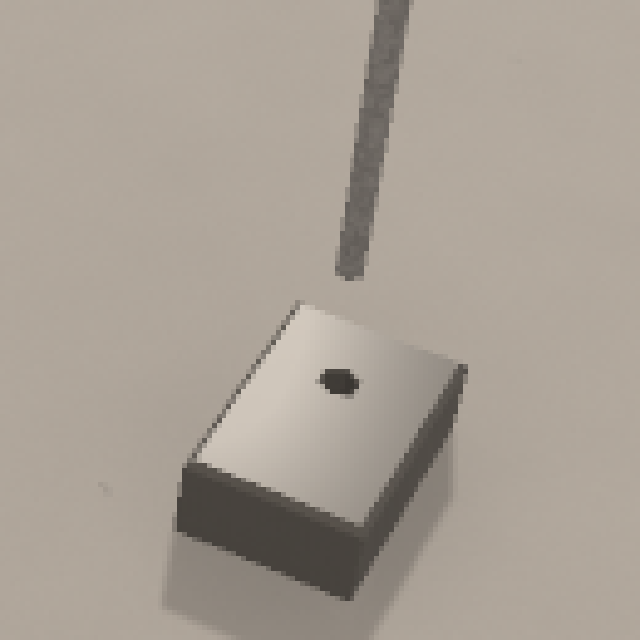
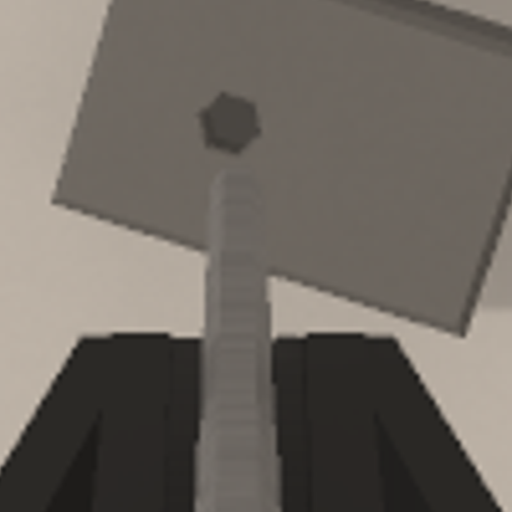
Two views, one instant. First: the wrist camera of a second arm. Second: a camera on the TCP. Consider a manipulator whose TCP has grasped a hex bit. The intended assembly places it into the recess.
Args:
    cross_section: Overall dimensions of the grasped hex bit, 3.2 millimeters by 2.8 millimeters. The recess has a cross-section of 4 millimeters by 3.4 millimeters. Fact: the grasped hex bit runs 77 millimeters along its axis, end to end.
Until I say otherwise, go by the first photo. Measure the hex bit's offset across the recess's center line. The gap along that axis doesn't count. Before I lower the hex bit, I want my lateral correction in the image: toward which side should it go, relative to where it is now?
The right.
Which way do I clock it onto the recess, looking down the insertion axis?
Clockwise
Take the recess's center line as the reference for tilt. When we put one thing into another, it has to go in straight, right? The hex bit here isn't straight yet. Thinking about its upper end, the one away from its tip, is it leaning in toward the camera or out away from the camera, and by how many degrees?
In toward the camera, 6 degrees.
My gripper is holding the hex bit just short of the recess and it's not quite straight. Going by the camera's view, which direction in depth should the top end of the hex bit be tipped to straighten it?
Away from the camera
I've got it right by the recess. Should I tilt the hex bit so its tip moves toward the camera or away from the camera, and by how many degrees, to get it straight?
Tip toward the camera, 6°
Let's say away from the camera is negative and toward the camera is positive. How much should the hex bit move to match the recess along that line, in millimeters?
-2 mm
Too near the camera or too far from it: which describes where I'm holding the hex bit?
Too near the camera.
